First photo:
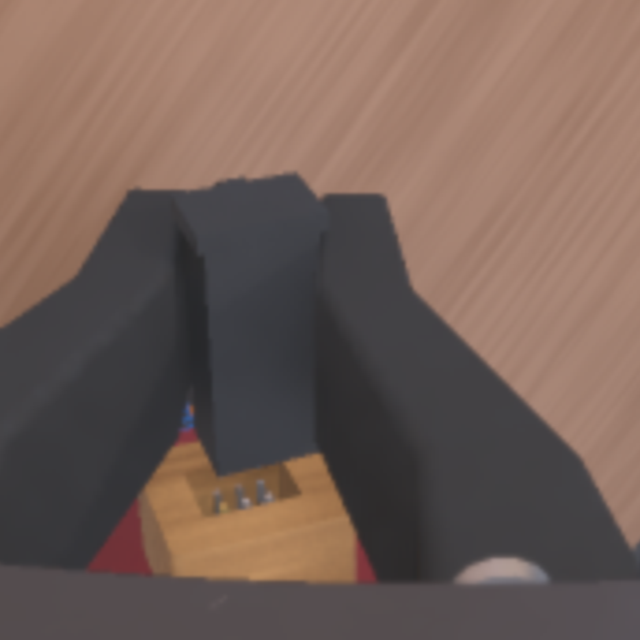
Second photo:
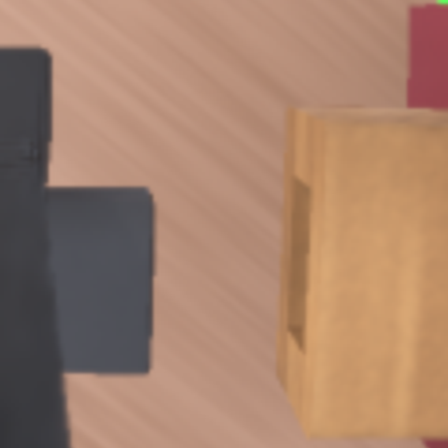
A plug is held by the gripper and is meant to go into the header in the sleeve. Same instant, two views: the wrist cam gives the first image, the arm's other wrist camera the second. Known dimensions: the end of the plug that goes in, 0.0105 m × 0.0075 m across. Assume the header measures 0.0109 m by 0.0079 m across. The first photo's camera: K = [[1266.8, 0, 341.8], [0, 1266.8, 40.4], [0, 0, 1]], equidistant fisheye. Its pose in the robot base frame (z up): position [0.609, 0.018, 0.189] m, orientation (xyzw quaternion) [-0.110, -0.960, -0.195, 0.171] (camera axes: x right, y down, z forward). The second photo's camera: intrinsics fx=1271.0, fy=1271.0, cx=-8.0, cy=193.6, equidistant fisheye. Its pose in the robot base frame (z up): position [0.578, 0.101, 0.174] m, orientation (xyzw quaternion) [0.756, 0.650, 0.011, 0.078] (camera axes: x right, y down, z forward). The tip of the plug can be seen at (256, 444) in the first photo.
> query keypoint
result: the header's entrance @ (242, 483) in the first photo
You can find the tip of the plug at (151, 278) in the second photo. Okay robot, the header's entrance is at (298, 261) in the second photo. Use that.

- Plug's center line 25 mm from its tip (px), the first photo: (249, 226)
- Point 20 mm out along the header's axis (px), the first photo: (234, 331)
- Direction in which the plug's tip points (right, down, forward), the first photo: [-0.01, 0.93, 0.36]
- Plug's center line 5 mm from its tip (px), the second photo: (71, 276)
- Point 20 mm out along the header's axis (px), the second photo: (2, 256)
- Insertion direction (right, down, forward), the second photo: [1.00, 0.02, -0.08]
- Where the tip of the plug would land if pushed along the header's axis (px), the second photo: (313, 280)
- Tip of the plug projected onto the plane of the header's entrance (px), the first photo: (259, 519)

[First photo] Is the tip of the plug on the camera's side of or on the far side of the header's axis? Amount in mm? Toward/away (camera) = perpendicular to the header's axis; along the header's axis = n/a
Camera's side, 6 mm

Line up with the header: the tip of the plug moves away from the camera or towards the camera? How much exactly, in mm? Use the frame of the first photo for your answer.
Away, 6 mm

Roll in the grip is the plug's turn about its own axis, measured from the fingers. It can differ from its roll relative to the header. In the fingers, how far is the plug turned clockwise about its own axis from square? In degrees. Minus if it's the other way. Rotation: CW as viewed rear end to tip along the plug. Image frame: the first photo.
-24

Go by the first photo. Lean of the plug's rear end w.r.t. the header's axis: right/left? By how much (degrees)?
0°
